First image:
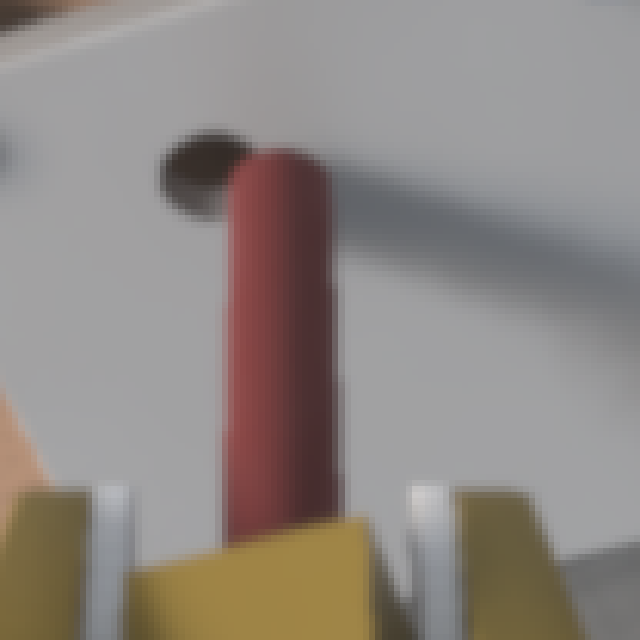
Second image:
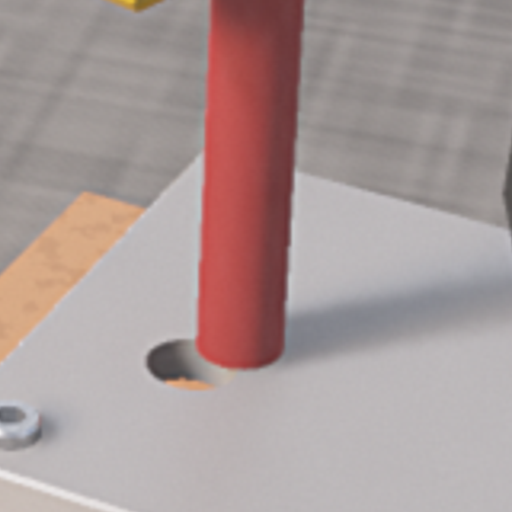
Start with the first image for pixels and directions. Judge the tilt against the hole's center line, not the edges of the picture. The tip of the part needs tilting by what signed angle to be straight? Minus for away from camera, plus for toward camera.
+1.7°
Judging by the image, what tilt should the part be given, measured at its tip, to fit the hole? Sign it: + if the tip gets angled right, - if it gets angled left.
-1.9°
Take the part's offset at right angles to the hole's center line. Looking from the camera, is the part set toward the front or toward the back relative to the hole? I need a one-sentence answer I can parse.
It is set toward the back.
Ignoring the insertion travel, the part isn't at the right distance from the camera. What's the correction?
Bring it closer to the camera.
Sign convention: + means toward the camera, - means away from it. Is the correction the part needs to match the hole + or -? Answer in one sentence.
The correction is +.
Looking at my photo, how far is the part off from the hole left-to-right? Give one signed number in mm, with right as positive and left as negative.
+5.0 mm
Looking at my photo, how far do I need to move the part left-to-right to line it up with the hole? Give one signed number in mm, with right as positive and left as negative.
-5.0 mm
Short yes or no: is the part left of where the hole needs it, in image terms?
No
